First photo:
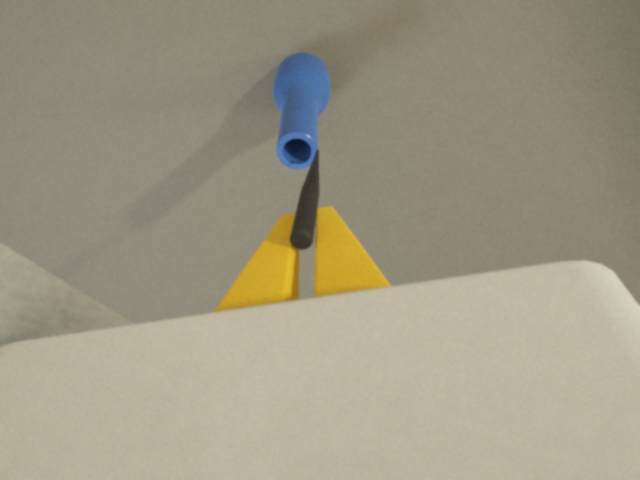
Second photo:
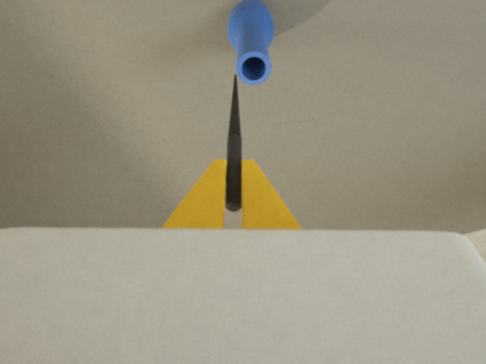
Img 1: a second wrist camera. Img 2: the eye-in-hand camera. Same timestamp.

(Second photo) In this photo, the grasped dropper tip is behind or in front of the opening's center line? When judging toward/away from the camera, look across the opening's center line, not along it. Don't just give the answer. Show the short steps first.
The second photo: tip at (235, 75), opening at (253, 68)
The first photo: tip at (317, 150), opening at (297, 151)
Let g be the gap along the axis, d the offset away from the second photo's camera, and s the offset to the right in the second photo
s ≈ -9.6 mm
In the second photo it looks 2.2 mm out along the axis: 0.37 g + 0.93 d + 0.07 s = 2.2
In the first photo it looks -1.1 mm out along the axis: 0.49 g - 0.82 d + 0.3 s = -1.1
Solving: g = 5.3 mm, d = 1.0 mm
Final answer: behind
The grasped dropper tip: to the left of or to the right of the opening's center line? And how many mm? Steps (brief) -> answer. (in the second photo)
Tip at (235, 75), opening at (253, 68)
Gap along the axis ≈ 5.3 mm
Pushed straight in, it lands at (235, 71)
Its miss has a component of 18.2 px to the left
Scale that way ≈ 1.9 px/mm
Offset = 18.2 / 1.9 = 9.6 mm
Final answer: 9.6 mm left
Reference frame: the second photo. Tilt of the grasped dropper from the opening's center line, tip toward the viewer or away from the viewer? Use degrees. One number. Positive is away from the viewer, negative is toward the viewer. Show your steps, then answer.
If it were straight, the grasped dropper would be seen about 22° from end-on
It's seen about 35° from end-on
Its tail end leans 35 - 22 = 13° away from the viewer, so its tip points toward the viewer
Final answer: -13
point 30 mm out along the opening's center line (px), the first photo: (294, 190)
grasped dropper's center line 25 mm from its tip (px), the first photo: (314, 170)
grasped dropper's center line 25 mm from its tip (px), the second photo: (235, 107)
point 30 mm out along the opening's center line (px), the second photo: (255, 94)
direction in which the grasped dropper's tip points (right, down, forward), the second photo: [0.00, -0.79, 0.61]
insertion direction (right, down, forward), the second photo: [0.00, -0.64, 0.77]
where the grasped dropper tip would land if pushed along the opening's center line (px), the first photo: (317, 144)
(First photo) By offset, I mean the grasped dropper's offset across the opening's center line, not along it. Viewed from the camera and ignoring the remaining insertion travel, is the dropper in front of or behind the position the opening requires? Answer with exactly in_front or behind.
in_front
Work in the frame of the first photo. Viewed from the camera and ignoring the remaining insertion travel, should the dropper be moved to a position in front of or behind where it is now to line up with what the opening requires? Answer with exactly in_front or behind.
behind
